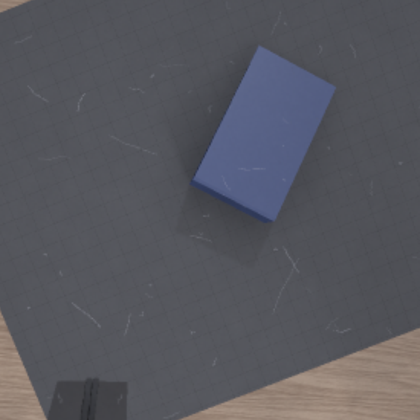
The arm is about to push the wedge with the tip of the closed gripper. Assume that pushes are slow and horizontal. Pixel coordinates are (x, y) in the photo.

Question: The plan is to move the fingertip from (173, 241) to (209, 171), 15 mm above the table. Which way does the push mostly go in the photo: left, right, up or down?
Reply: up

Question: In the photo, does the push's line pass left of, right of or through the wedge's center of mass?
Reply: Left of it

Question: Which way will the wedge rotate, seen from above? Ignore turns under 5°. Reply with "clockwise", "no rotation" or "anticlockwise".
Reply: clockwise
